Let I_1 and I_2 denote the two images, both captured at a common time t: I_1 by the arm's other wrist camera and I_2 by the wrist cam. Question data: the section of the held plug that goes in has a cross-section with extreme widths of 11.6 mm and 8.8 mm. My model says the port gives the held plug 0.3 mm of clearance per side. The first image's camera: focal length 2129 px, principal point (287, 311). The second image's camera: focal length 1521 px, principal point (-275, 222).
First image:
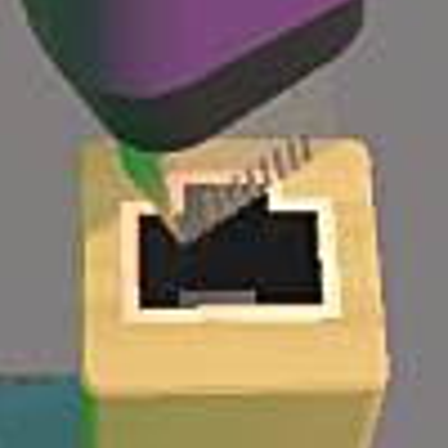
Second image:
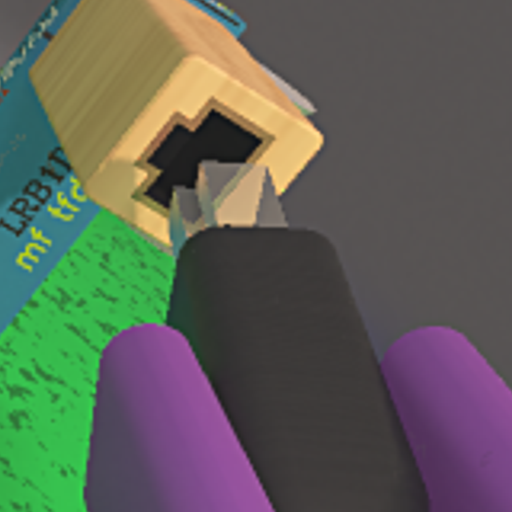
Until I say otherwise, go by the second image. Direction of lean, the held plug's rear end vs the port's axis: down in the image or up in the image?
down
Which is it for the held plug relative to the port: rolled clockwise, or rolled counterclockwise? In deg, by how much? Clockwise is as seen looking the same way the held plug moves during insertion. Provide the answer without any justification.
counterclockwise, 31°
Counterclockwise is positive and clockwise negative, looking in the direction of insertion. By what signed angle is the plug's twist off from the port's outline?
+31°
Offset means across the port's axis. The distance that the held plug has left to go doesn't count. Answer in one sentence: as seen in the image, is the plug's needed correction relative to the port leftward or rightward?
Its needed correction is rightward.
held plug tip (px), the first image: (232, 160)
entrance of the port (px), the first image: (229, 259)
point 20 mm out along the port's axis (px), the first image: (245, 90)
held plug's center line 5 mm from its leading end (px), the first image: (221, 116)
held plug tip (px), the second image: (224, 209)
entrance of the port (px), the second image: (202, 167)
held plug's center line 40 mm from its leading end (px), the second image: (297, 470)
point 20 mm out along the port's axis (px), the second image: (255, 246)
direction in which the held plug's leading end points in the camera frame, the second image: [0.12, -0.55, 0.83]
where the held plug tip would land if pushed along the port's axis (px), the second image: (196, 166)
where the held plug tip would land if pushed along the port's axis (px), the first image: (224, 250)
